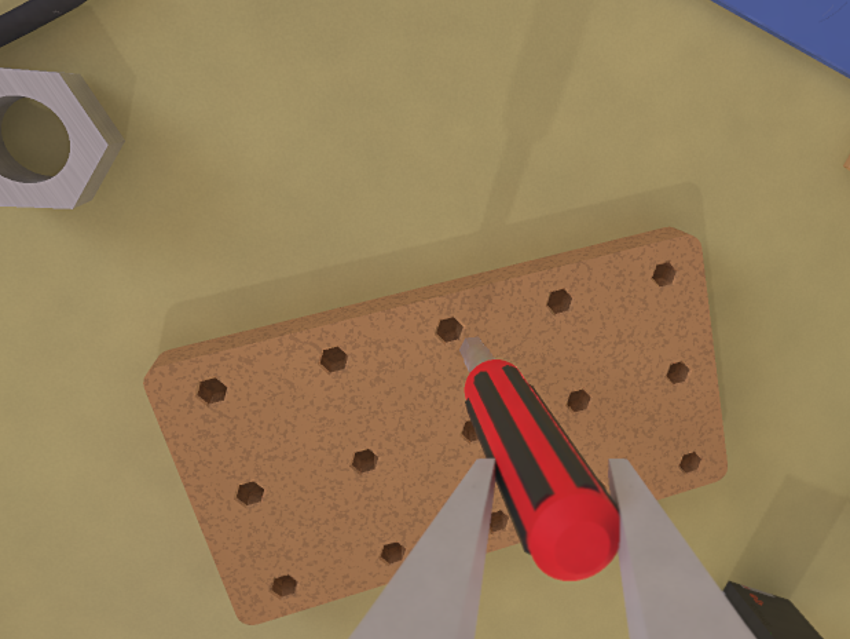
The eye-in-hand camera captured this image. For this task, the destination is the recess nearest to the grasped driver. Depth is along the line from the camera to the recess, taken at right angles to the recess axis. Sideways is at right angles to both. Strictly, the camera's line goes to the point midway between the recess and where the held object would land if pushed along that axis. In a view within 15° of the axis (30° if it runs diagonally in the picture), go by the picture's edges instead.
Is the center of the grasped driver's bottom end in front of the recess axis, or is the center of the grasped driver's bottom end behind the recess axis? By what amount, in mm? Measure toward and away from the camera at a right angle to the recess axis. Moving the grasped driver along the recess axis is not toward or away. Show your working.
Leading end at (472, 348), recess at (450, 330)
Gap along the axis ≈ 11.2 mm
Pushed straight in, it lands at (466, 336)
Its miss has a component of 12.7 px away from the viewer
Scale that way ≈ 3.22 px/mm
Offset = 12.7 / 3.22 = 3.9 mm
Final answer: 3.9 mm behind
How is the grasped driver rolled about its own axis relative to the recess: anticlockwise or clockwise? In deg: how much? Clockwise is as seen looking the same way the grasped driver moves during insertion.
9° clockwise
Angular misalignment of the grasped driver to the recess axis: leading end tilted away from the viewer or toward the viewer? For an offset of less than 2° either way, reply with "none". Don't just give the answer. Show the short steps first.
If it were straight, the grasped driver would be seen about 20° from end-on
It's seen about 17° from end-on
Its rear end leans 20 - 17 = 3° toward the viewer, so its leading end points away from the viewer
Final answer: Away
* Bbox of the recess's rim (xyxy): [437, 317, 463, 342]
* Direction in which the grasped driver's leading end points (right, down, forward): [-0.24, -0.26, 0.94]
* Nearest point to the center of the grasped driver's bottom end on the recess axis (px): (455, 341)
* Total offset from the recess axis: 5.3 mm
